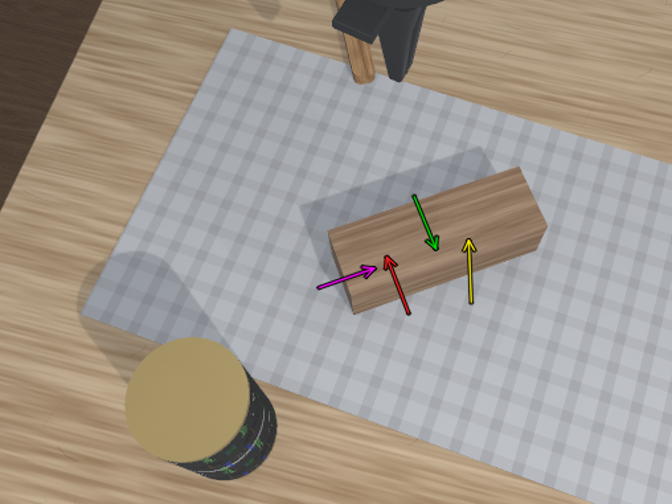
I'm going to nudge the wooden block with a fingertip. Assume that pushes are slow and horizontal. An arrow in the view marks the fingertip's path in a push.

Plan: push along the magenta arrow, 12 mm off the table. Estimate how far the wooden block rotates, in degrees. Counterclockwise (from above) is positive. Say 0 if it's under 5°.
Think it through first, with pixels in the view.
The push goes from (318, 287) to (374, 268).
In the view, it goes mostly right.
The center of mass is at (436, 240). Projected to the push's height, it's at (435, 247).
The push's line passes through the center of mass.
Pushing right, through the center of mass, slides it with almost no turn.
Answer: 0
